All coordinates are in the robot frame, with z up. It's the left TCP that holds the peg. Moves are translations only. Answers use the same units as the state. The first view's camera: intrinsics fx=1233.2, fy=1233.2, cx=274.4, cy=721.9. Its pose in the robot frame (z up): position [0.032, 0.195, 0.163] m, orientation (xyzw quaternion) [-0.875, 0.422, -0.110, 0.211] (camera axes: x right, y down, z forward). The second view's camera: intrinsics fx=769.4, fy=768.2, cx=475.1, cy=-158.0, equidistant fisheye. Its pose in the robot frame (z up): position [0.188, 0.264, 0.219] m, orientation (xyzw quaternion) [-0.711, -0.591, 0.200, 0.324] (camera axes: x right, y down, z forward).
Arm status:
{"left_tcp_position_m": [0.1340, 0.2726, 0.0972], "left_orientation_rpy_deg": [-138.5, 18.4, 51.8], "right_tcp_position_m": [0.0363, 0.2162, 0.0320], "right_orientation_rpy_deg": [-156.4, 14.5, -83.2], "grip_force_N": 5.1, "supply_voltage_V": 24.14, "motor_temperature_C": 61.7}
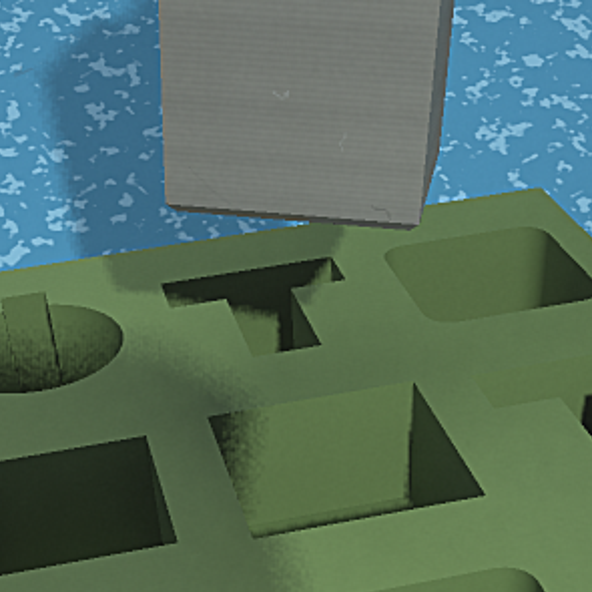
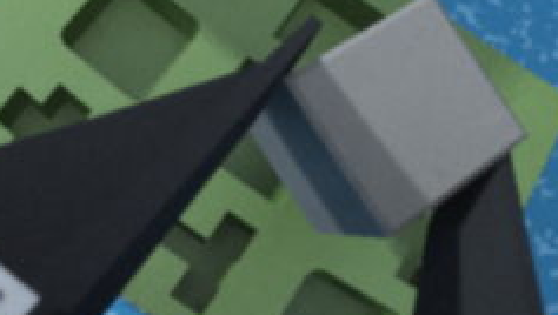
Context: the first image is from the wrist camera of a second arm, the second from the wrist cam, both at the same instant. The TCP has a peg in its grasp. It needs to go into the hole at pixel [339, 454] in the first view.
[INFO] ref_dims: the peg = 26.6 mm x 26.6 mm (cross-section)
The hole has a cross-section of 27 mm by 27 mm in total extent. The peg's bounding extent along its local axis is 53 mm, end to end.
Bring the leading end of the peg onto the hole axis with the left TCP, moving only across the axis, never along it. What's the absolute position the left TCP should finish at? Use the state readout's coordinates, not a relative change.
[0.1253, 0.2631, 0.1015]
